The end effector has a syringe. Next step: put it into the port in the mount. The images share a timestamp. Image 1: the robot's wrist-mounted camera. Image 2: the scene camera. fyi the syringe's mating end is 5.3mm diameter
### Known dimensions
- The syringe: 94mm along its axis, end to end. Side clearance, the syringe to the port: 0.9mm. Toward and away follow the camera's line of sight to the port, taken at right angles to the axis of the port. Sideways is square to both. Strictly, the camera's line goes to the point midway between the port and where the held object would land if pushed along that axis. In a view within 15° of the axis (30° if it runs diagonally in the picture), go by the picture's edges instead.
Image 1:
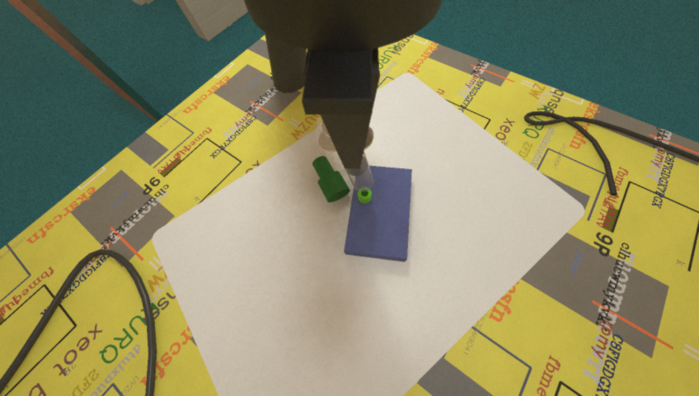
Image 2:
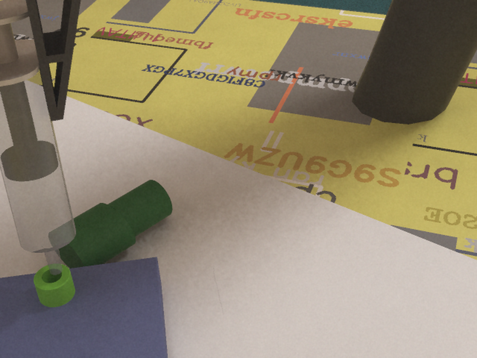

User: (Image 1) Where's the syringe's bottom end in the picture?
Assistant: [366, 189]

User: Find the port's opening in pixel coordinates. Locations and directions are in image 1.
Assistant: [364, 193]

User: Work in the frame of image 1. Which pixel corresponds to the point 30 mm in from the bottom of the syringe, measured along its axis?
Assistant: [359, 174]

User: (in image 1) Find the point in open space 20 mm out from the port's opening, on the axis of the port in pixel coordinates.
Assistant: [364, 183]

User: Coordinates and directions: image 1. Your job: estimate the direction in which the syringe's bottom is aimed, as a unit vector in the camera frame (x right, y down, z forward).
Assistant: [0.21, 0.40, 0.89]

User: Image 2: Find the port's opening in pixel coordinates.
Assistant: [51, 275]

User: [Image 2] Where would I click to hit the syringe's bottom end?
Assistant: [56, 271]

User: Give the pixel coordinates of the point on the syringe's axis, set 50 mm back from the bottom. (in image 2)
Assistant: [26, 145]

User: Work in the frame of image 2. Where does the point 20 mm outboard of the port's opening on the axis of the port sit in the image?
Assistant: [40, 234]

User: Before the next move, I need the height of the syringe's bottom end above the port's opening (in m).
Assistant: 0.0032 m

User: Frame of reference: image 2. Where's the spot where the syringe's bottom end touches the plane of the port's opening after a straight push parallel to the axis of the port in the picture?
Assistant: [58, 277]

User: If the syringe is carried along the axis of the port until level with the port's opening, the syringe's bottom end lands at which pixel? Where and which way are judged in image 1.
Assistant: [366, 191]

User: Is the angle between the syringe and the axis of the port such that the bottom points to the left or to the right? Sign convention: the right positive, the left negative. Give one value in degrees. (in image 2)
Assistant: -1.9

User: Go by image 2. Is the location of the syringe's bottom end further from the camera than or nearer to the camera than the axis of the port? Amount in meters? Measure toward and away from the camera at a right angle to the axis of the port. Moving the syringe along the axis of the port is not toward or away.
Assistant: Nearer, 0.0018 m

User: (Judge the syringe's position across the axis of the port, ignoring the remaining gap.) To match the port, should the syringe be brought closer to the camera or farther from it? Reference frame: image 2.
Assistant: Farther

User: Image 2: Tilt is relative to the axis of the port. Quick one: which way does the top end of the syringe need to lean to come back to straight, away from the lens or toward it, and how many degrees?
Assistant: Toward the lens, 9.2°

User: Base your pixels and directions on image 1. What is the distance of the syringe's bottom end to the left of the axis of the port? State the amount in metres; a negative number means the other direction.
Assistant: -0.0016

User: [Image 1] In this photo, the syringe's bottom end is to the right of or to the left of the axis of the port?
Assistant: Right
